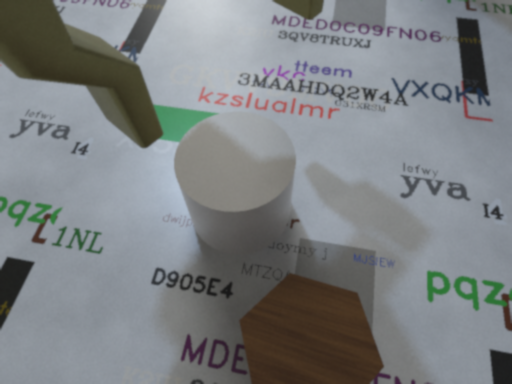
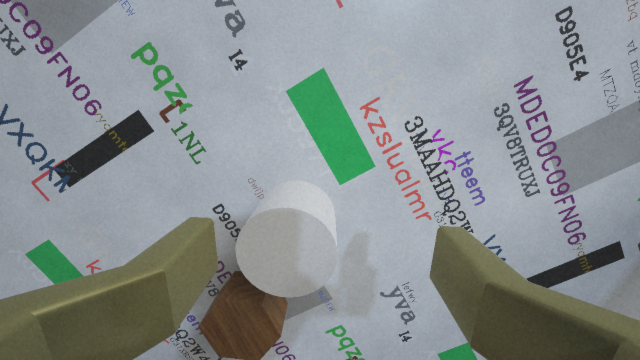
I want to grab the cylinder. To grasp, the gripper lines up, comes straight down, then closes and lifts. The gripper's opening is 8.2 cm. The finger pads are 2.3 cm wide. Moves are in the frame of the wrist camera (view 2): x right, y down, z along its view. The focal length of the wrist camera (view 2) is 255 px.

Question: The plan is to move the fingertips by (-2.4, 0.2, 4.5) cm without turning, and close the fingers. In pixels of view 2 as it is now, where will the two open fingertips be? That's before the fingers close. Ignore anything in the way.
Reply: (204, 228) and (352, 233)

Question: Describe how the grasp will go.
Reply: It's held firmly, and lifts cleanly.

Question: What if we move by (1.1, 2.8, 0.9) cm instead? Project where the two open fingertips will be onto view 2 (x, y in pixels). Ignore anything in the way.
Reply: (251, 307) and (451, 316)

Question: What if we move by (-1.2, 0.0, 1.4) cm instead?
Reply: (203, 237) and (391, 244)

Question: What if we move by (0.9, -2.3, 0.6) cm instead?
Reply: (244, 184) and (448, 191)

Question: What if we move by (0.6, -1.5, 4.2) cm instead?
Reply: (257, 197) and (408, 202)

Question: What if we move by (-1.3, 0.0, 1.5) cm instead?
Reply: (200, 236) and (386, 243)

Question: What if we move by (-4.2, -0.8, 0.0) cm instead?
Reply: (105, 225) and (320, 233)

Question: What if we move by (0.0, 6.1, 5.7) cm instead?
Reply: (254, 321) and (390, 328)
